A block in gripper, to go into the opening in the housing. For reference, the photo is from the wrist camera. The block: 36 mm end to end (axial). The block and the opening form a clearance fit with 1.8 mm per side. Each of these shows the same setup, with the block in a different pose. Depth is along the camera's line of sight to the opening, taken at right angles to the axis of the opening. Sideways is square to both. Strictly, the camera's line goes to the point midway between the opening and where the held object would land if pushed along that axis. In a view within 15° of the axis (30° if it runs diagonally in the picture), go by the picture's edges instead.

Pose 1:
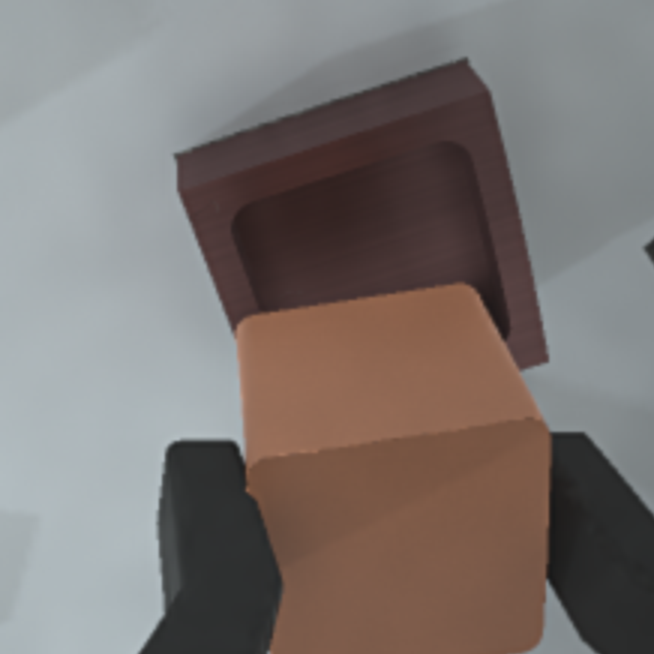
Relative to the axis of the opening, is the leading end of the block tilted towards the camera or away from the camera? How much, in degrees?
5 degrees away

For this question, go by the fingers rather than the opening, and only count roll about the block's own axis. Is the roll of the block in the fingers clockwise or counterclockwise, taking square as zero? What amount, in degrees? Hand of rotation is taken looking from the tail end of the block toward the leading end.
15 degrees counterclockwise

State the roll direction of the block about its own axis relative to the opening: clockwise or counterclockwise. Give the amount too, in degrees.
10 degrees clockwise

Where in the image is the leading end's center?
(367, 408)

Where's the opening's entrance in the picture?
(377, 280)

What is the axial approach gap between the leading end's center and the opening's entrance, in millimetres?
19.9

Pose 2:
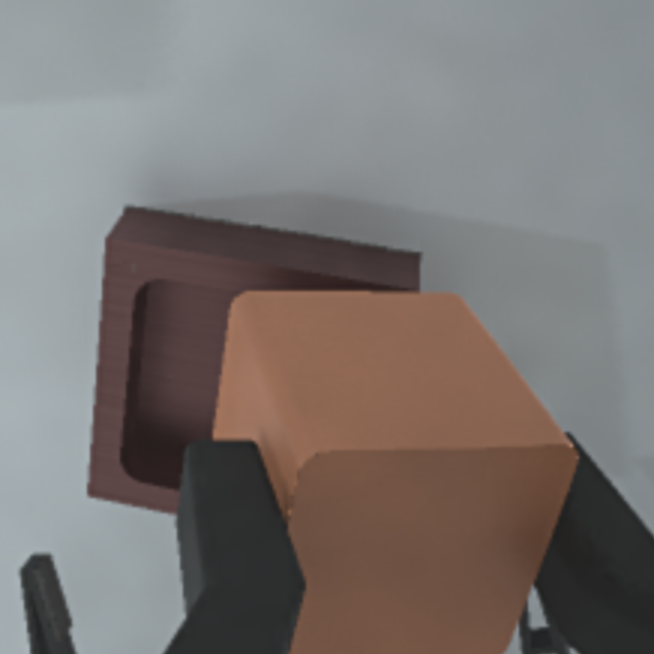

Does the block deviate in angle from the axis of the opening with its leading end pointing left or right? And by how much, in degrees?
21 degrees left

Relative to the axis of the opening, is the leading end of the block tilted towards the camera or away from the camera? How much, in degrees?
1 degree towards

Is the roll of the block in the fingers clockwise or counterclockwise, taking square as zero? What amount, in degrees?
0 degrees

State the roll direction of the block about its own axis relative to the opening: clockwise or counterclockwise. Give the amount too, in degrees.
0 degrees

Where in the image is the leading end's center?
(334, 399)

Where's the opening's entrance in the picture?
(241, 403)

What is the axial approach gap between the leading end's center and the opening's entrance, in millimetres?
15.0

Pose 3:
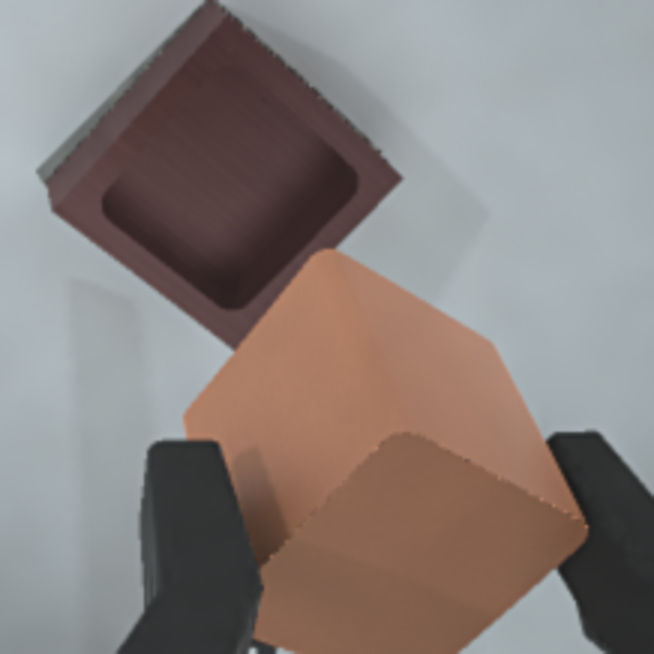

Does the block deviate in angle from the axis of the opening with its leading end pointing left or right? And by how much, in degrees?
5 degrees right

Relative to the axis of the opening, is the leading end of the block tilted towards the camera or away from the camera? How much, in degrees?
4 degrees towards

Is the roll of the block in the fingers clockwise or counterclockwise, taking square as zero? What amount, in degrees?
28 degrees clockwise

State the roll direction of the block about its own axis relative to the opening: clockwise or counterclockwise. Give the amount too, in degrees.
10 degrees counterclockwise

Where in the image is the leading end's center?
(342, 386)

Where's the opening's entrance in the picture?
(233, 193)

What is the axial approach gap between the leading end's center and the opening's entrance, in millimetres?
62.7

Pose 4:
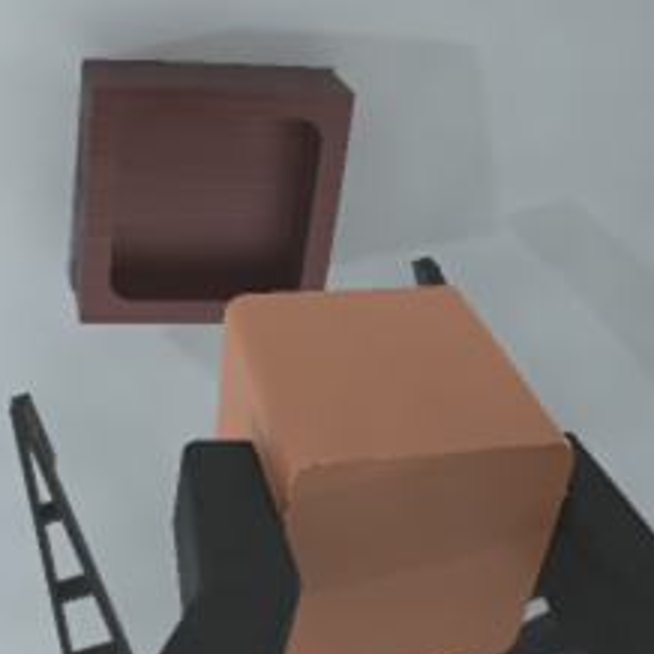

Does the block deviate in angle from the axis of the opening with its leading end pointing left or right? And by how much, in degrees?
0 degrees

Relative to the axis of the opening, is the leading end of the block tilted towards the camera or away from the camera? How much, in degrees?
0 degrees

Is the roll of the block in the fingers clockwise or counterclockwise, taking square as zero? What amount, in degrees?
3 degrees counterclockwise

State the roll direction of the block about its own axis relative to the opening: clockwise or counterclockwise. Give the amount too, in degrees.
3 degrees counterclockwise

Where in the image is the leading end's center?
(336, 396)

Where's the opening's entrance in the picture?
(214, 212)

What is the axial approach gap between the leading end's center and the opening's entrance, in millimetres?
61.0
